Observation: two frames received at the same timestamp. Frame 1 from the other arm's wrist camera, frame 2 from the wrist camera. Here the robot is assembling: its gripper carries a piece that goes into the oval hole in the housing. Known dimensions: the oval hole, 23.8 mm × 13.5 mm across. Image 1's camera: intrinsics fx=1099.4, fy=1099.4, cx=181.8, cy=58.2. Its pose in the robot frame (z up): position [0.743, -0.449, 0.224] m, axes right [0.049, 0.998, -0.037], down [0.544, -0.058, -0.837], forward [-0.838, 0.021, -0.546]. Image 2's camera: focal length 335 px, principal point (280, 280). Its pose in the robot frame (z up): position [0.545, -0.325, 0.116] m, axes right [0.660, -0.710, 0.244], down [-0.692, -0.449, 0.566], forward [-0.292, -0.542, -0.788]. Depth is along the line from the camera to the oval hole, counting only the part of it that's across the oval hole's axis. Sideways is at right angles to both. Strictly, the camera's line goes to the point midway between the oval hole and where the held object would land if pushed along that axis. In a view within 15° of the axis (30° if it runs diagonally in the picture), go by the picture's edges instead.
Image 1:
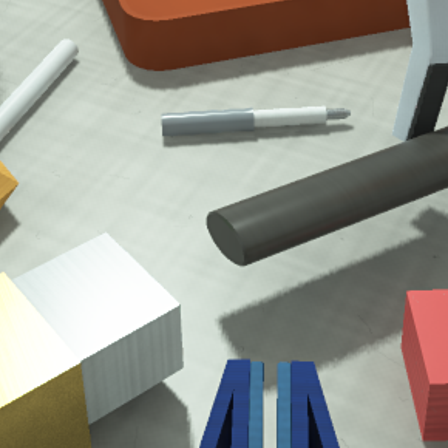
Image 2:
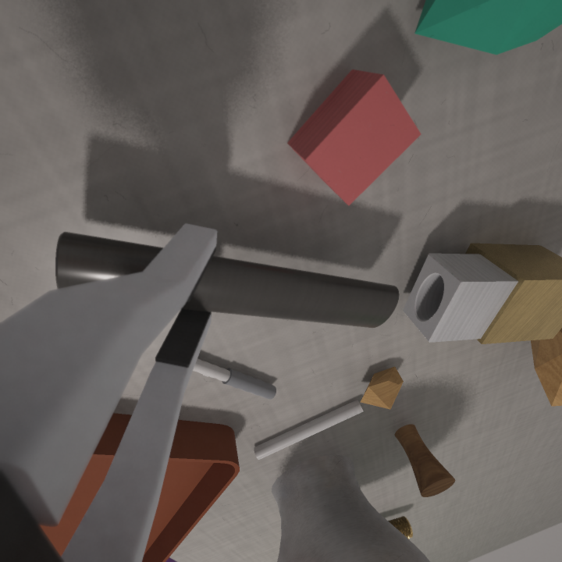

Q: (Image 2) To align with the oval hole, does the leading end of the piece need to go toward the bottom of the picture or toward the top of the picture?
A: up

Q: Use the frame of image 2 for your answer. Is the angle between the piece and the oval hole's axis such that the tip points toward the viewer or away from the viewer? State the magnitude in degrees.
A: 6° away

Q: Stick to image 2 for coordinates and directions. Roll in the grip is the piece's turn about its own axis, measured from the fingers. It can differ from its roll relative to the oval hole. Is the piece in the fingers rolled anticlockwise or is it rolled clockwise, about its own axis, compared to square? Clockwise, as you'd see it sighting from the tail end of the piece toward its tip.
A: clockwise

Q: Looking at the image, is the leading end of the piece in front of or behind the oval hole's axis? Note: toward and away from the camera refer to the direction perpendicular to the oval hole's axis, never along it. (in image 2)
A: in front

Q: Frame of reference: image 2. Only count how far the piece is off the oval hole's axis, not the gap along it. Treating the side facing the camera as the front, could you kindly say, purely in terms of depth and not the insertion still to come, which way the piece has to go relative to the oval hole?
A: Toward the back

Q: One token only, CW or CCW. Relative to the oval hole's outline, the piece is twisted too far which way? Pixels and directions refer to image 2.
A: CW

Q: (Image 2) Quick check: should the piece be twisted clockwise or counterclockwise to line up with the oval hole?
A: counterclockwise

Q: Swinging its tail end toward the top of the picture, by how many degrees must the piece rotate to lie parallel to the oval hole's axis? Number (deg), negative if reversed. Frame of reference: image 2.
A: -8

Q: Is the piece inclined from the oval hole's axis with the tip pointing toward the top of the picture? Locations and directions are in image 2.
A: no
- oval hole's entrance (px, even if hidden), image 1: (145, 298)
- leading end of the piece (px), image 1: (224, 239)
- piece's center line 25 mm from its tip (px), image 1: (304, 209)
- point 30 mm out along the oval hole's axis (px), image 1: (236, 248)
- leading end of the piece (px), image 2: (382, 307)
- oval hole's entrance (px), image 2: (428, 297)
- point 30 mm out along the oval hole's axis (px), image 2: (369, 299)
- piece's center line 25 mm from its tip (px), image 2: (329, 300)
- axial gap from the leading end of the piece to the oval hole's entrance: 26.3 mm
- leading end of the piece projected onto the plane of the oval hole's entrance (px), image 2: (434, 305)
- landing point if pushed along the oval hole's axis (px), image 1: (143, 283)
